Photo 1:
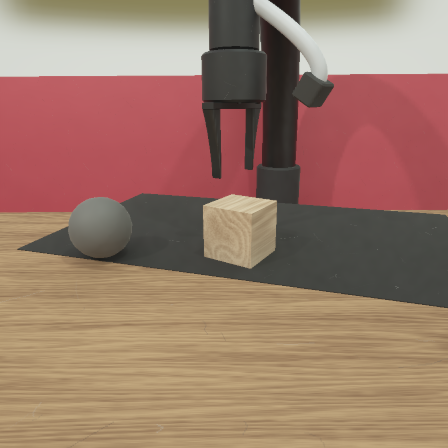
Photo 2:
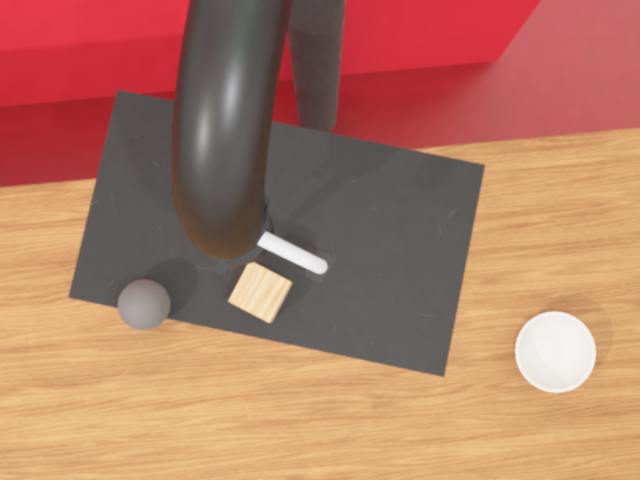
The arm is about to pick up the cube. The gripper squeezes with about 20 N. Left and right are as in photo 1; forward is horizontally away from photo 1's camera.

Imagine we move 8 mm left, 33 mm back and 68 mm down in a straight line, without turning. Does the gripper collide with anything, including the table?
Yes
